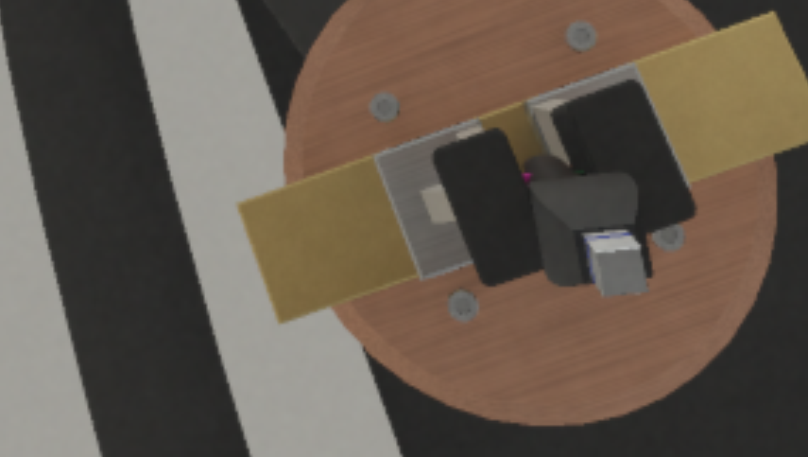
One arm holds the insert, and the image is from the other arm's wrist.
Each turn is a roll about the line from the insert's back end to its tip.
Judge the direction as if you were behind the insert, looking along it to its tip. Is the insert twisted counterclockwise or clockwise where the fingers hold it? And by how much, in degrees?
12.4° counterclockwise
